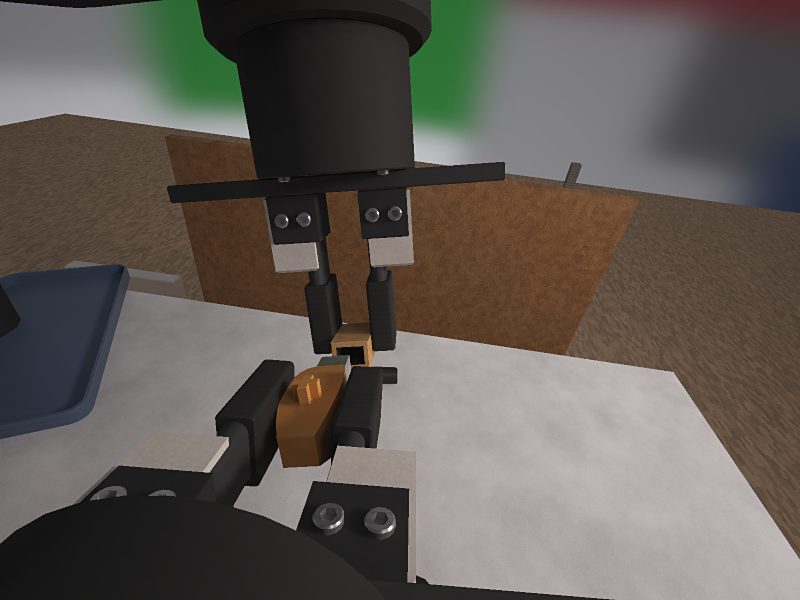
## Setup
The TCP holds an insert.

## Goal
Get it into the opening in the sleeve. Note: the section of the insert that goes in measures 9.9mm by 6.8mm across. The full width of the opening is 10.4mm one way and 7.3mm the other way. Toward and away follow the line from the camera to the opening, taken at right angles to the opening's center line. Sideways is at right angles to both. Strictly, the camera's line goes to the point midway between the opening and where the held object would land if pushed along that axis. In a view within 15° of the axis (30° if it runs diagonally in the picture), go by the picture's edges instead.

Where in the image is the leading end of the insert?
(337, 363)
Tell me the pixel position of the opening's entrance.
(350, 356)
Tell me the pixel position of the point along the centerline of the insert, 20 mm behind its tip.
(324, 392)
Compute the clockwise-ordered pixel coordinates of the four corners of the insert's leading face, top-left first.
(324, 356), (348, 355), (350, 370), (326, 371)
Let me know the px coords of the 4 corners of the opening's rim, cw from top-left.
(335, 347), (363, 346), (365, 364), (337, 365)
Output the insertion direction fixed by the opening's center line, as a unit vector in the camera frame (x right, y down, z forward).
[0.03, -0.21, 0.98]
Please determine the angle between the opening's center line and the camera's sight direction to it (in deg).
22
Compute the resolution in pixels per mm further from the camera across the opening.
2.5
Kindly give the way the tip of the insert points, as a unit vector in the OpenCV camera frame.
[0.04, -0.29, 0.96]
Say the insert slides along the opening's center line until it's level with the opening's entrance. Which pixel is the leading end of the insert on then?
(341, 356)
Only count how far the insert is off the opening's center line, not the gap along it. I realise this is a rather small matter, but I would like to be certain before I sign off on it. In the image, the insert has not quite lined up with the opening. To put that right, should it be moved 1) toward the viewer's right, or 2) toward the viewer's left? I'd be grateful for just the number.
1
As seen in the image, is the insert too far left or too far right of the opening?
Too far left
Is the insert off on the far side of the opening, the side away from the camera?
Yes
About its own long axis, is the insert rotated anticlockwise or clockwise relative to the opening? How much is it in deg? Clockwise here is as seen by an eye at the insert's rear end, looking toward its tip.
1° anticlockwise
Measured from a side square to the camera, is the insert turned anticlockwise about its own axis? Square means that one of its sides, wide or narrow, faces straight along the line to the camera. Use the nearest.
yes
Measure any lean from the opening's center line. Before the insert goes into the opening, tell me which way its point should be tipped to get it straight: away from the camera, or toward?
Away
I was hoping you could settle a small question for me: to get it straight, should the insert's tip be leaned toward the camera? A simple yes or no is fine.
No
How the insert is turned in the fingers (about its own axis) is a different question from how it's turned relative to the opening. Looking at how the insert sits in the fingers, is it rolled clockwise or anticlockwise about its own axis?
anticlockwise
